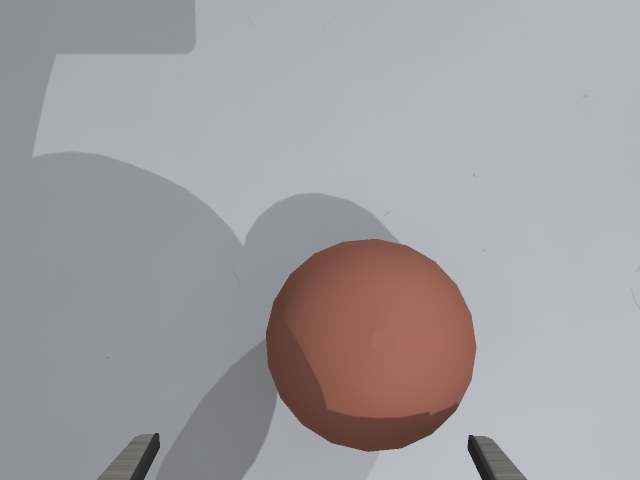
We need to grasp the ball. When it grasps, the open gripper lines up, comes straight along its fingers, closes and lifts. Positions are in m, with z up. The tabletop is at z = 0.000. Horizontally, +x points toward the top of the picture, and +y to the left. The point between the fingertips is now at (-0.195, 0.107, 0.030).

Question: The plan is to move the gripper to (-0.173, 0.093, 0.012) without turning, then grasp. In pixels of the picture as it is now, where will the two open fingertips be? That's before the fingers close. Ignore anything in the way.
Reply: (226, 349) and (487, 351)

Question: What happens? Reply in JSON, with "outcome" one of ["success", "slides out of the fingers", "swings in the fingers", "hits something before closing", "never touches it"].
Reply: {"outcome": "success"}
